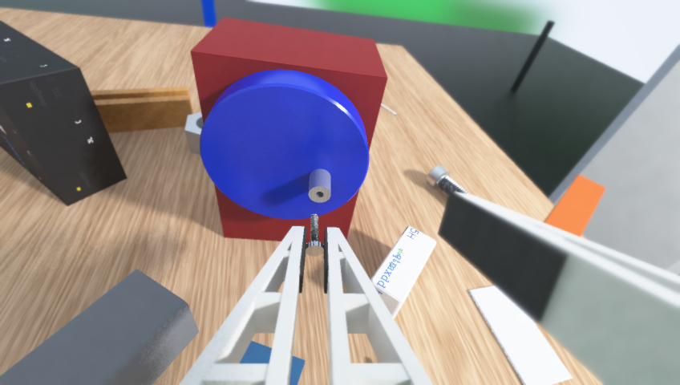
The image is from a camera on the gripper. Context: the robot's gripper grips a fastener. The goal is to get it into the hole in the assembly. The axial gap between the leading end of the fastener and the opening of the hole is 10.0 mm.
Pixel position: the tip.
(314, 215)
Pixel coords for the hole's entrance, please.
(319, 194)
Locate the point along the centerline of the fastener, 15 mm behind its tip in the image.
(314, 246)
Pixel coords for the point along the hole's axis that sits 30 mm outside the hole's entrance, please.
(317, 252)
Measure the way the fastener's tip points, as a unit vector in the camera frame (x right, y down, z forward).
[-0.07, -0.70, 0.71]
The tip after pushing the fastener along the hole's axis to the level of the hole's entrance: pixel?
(315, 198)
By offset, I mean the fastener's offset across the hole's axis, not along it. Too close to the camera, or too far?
Too far.
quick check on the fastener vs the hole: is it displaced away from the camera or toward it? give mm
away from the camera, 3 mm
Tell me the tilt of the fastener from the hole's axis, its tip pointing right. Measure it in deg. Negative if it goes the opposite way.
-3
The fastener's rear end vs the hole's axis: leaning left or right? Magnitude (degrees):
Right, 3 degrees
